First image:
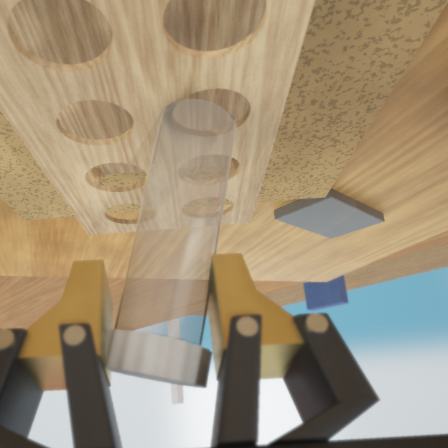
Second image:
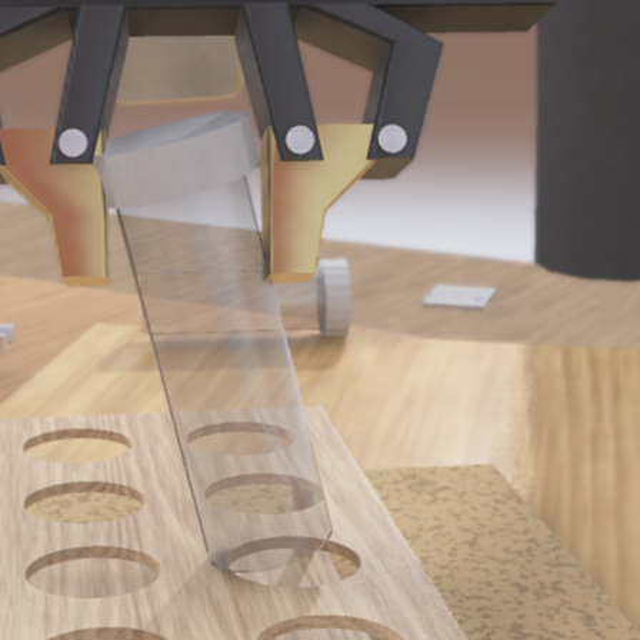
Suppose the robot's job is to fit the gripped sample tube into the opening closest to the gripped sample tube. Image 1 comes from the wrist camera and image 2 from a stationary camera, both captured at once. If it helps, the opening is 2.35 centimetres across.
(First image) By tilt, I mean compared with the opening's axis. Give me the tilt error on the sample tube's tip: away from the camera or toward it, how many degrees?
Away from the camera, 2°
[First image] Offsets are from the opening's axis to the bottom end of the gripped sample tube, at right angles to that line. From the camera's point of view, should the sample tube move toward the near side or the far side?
Toward the far side.
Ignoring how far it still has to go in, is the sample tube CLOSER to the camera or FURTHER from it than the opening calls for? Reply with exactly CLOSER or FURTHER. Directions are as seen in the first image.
CLOSER
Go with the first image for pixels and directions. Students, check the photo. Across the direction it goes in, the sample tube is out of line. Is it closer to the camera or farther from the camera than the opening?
Closer
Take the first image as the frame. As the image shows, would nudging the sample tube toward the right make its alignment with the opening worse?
No
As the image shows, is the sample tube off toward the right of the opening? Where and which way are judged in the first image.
No
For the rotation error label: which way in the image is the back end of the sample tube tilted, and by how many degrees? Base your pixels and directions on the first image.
Left, 13°
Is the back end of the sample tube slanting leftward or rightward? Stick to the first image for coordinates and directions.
It slants leftward.
